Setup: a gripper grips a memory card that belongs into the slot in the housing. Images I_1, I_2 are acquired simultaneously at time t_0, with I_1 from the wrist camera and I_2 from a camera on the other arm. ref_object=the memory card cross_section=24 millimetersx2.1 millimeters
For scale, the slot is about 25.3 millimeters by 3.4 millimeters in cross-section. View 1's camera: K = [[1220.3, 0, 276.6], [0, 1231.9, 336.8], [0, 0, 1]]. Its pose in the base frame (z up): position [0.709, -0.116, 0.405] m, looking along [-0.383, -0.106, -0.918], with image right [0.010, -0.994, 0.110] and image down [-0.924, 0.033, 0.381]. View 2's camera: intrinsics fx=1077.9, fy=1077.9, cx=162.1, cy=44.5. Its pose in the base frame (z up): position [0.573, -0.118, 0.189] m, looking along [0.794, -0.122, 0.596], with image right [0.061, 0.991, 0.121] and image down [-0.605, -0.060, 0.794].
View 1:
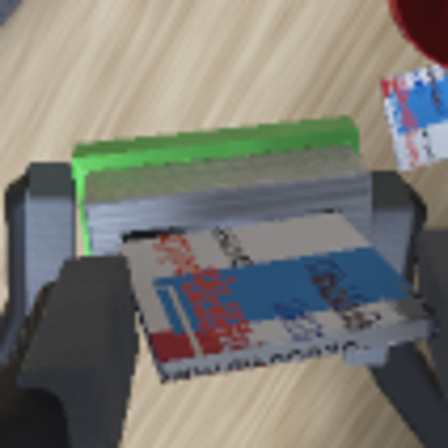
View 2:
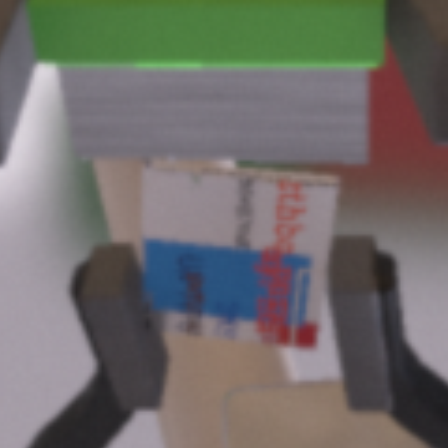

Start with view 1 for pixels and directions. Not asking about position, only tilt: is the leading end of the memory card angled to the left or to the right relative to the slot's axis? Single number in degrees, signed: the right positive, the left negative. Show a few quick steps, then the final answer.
Leading end at (229, 236)
30 mm back along its center line: (297, 340)
If it were straight, that would be at (260, 346)
The difference has a component of 37.5 px to the right
At about 11.89 px/mm, that's 37.5 / 11.89 = 3.2 mm
Its tail end leans asin(3.2 / 30) = 6° that way, so its leading end points to the left
So: -6
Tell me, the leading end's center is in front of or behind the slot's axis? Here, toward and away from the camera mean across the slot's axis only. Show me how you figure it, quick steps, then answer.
View 1: leading end at (229, 236), slot at (232, 234)
View 2: leading end at (239, 172), slot at (223, 130)
Let g be the gap along the axis, d the offset away from view 1's camera, and s the offset to the right in view 1
s ≈ -0.4 mm
In view 1 it looks 0.1 mm out along the axis: 0.32 g + 0.95 d = 0.1
In view 2 it looks 5.3 mm out along the axis: 0.75 g + 0.62 d - 0.23 s = 5.3
Solving: g = 9.5 mm, d = -3.1 mm
So: In front
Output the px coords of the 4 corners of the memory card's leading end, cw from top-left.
(116, 243), (337, 211), (338, 229), (118, 262)
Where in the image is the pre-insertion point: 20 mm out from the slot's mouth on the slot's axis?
(250, 296)
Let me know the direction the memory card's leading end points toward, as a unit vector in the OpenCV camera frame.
[-0.23, -0.36, 0.90]
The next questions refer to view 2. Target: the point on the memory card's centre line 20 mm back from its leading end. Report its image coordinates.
(233, 278)
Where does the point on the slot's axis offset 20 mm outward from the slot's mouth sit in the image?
(235, 248)
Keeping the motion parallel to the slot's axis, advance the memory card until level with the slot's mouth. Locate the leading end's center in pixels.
(233, 114)
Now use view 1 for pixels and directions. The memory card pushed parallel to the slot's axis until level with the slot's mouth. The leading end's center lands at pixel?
(222, 210)
